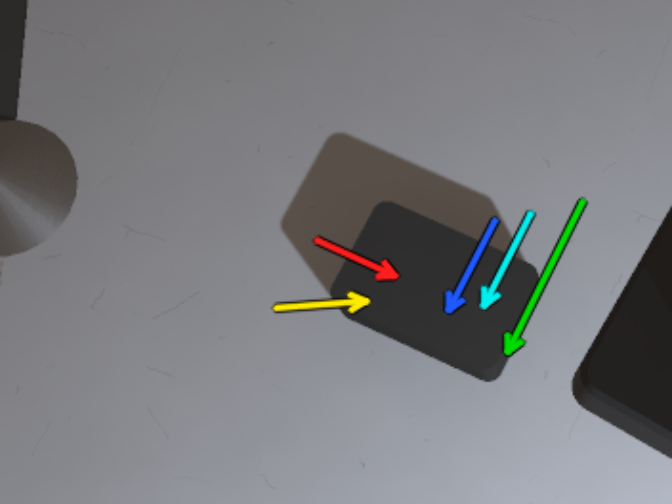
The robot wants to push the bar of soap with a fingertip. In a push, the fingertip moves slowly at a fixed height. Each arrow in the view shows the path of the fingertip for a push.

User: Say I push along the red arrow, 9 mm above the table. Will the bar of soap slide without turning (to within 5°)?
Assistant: Yes.
